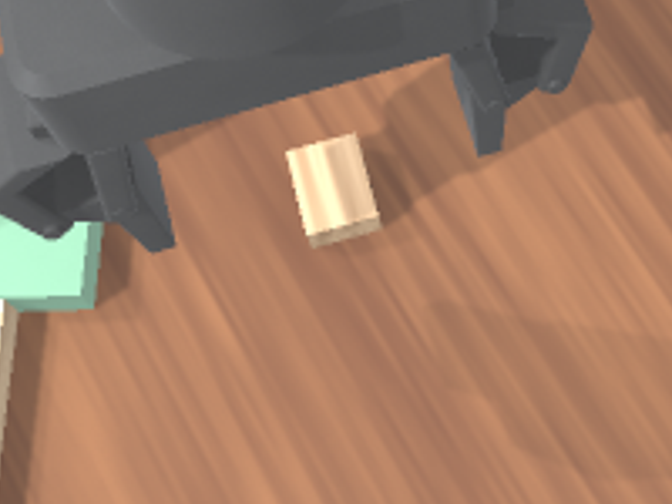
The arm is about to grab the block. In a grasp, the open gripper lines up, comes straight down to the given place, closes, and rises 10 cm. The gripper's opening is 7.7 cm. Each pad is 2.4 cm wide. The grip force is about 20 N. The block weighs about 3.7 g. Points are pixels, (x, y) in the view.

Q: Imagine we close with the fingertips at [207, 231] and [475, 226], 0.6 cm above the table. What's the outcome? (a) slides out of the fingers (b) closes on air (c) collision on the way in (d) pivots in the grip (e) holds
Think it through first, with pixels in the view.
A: Way in: clear.
The fingers overlap it by 0.5 cm from their tips.
Width at the pads: 2.3 cm
Once gripped, the pads press on it about 5° from head-on.
Weight: about 3.7 g
Center of mass: [334, 190], 0.8 cm horizontally from the middle of where it's gripped
The pads can hold that.
Answer: e
